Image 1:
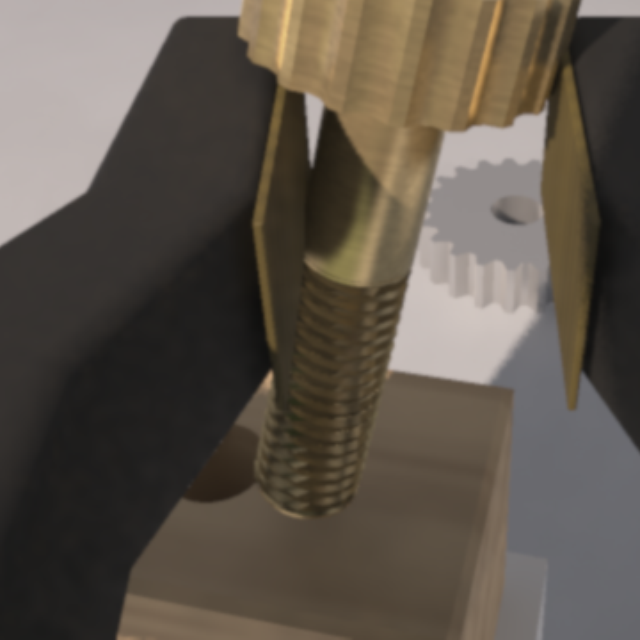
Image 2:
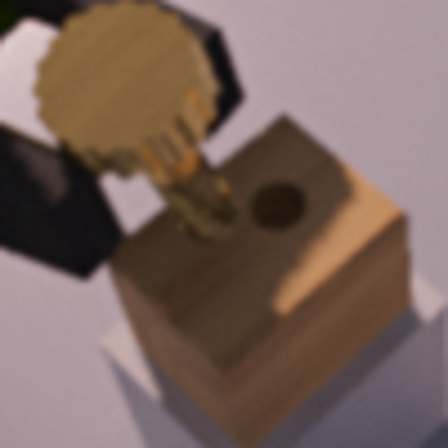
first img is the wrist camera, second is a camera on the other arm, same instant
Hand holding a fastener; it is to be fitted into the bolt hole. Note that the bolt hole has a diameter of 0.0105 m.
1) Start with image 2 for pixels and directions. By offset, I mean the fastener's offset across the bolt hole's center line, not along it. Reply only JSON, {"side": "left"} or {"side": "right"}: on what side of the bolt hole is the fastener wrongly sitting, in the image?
{"side": "left"}

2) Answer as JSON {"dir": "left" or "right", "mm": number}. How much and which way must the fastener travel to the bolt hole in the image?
{"dir": "right", "mm": 12.0}

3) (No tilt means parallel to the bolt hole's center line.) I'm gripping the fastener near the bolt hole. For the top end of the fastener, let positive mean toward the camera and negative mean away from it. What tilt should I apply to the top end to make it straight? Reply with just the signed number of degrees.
-9.2

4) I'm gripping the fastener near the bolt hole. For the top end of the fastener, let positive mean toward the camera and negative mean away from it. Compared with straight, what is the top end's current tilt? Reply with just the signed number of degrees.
9.2

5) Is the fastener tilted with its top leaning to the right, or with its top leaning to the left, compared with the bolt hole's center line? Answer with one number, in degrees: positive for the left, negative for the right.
7.5

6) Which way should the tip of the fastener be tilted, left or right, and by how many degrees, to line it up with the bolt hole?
Left, 7.5 degrees

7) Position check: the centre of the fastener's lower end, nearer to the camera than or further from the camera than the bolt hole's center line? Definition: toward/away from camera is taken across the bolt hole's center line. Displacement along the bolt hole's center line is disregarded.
nearer

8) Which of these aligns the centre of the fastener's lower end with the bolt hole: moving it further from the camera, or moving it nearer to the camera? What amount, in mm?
further, 1.9 mm

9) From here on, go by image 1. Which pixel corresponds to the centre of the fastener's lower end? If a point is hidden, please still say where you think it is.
(306, 479)

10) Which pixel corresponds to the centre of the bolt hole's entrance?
(214, 461)

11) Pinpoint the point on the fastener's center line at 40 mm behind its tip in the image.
(387, 104)

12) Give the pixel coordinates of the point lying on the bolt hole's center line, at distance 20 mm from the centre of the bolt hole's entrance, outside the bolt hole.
(194, 303)

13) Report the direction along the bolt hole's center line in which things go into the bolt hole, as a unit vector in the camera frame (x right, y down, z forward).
[0.00, 0.88, 0.48]

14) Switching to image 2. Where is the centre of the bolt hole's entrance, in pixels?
(278, 205)

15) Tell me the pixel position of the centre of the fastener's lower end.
(209, 216)

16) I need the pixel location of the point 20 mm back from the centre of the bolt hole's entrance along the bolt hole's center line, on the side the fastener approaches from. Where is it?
(265, 140)

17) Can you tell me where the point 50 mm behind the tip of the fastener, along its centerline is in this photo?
(124, 88)

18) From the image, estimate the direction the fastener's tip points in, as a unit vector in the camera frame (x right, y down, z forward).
[0.09, 0.47, 0.88]

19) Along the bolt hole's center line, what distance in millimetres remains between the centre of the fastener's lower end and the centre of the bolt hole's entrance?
4.8 mm

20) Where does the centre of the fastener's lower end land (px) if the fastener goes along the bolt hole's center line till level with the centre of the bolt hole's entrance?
(213, 230)

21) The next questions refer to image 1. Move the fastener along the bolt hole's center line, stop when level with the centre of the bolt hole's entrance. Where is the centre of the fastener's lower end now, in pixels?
(309, 515)

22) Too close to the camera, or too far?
Too close.

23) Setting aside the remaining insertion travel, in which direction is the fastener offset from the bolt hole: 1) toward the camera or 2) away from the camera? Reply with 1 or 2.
1
